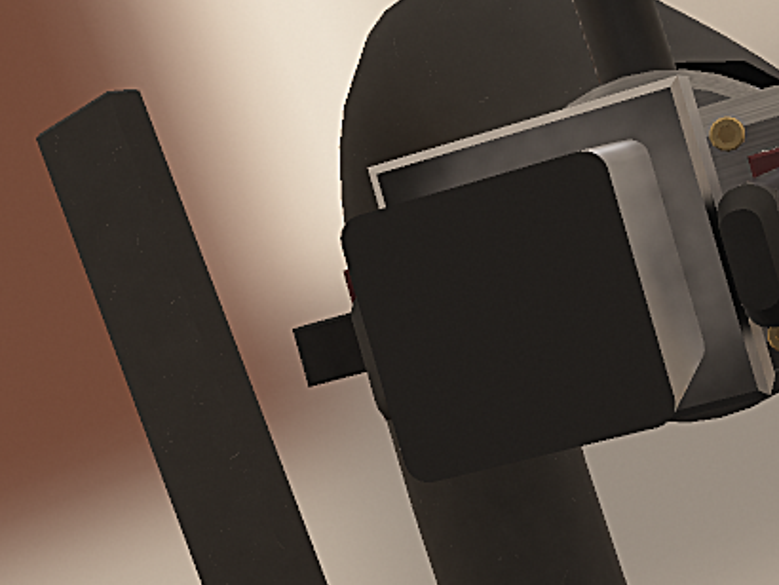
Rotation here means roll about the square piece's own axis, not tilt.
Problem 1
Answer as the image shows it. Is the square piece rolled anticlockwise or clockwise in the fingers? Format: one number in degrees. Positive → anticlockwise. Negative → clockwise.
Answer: 0

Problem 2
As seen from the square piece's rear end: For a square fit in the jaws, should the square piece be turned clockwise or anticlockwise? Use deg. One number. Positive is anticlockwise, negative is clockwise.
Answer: 0
